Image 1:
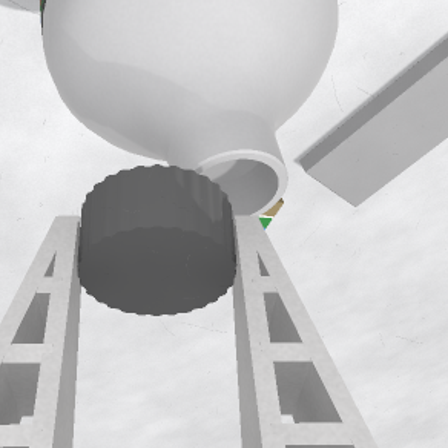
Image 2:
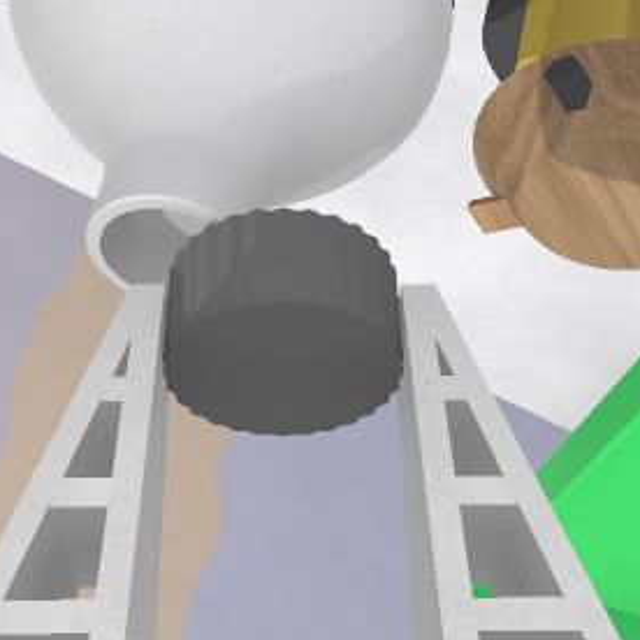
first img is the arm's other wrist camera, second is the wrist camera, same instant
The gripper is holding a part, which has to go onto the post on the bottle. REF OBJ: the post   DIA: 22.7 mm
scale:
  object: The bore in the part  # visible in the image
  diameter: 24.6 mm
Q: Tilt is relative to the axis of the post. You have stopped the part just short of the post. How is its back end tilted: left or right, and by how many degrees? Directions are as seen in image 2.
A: Right, 8°
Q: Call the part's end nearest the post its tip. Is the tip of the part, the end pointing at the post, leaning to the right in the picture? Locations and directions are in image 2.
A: No
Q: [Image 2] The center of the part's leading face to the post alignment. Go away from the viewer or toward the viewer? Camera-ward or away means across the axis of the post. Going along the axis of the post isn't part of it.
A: Away
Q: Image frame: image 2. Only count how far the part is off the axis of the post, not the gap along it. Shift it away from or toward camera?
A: Away
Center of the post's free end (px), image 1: (232, 191)
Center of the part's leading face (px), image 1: (156, 215)
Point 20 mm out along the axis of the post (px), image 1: (254, 274)
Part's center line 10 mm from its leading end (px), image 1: (156, 257)
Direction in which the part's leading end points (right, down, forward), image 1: [-0.01, -0.79, 0.62]
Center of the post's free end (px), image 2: (169, 256)
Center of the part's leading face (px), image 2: (282, 284)
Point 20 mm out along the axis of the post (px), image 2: (136, 382)
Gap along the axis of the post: 3.3 mm
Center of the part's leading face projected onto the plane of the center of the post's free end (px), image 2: (286, 264)
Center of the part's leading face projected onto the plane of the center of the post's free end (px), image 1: (154, 202)
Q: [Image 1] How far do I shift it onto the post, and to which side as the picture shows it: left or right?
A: 15.5 mm to the right
